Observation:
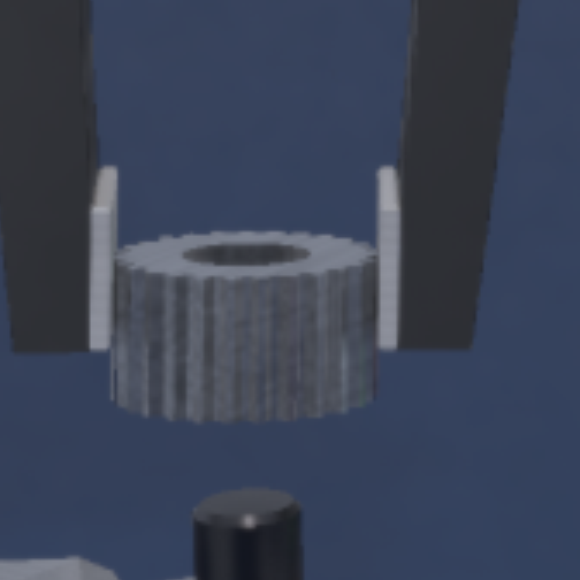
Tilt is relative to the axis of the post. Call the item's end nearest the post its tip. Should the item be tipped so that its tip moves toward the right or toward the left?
Its tip should move toward the right.

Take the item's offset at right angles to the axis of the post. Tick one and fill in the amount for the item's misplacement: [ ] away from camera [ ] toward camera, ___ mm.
Away from camera, 11 mm

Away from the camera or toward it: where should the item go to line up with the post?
Toward it

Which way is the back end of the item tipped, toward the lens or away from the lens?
Away from the lens

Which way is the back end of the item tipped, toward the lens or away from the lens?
Away from the lens
